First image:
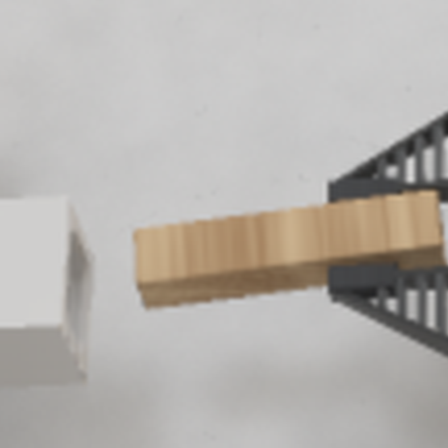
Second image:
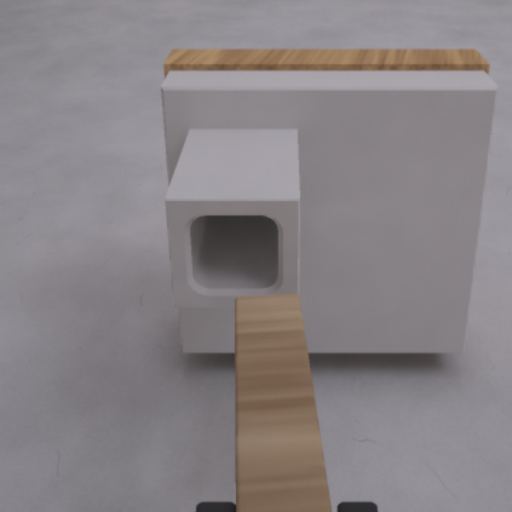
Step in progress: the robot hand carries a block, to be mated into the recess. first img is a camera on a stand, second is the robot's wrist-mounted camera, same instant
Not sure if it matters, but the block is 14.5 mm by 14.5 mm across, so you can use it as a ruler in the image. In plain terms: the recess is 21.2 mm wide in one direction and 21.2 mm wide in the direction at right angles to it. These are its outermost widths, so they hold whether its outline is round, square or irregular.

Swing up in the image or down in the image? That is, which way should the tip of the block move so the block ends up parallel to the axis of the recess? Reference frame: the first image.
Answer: Up
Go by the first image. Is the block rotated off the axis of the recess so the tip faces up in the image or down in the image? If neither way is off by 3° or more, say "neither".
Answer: Down
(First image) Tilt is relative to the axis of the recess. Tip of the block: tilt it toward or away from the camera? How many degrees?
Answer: Away, 2°
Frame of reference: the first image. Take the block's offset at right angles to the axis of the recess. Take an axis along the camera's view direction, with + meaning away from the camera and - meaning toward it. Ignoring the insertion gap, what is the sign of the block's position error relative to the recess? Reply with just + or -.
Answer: +
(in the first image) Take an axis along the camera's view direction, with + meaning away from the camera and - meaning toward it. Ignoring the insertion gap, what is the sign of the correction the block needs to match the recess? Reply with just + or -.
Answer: -
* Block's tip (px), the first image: (139, 269)
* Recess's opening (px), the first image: (78, 290)
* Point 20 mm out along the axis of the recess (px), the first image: (165, 285)
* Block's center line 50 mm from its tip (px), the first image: (353, 241)
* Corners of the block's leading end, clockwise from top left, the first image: (133, 231), (142, 256), (144, 307), (135, 283)
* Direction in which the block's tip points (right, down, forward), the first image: [-0.99, 0.13, -0.01]
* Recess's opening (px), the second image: (234, 256)
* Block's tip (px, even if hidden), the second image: (267, 318)
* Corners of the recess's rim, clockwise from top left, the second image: (188, 218), (277, 218), (278, 291), (192, 291)
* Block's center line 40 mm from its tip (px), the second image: (280, 492)
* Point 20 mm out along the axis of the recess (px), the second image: (226, 314)
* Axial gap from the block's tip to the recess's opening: 12 mm
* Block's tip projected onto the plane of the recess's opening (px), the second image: (268, 283)
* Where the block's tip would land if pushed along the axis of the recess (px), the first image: (87, 272)
